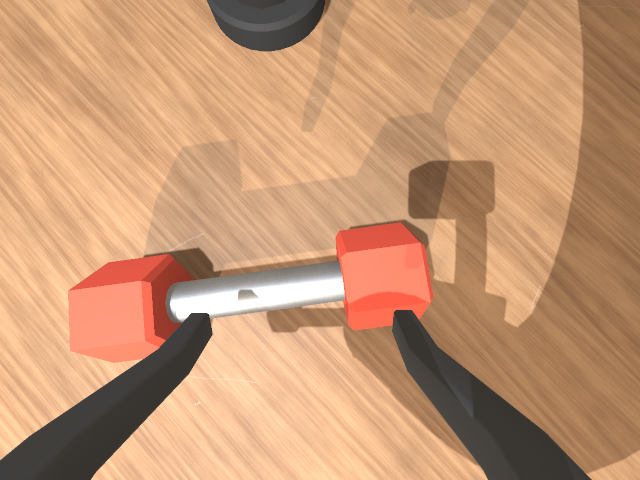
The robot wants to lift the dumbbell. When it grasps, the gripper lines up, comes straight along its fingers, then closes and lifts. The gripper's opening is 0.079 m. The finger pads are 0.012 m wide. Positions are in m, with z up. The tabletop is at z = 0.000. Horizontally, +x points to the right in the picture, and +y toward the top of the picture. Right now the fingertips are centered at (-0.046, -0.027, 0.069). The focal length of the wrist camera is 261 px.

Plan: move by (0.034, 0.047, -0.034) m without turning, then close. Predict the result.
A finger catches its edge, and pushes it aside.

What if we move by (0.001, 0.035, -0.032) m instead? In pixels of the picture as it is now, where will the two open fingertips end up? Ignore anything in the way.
(238, 249) and (377, 246)
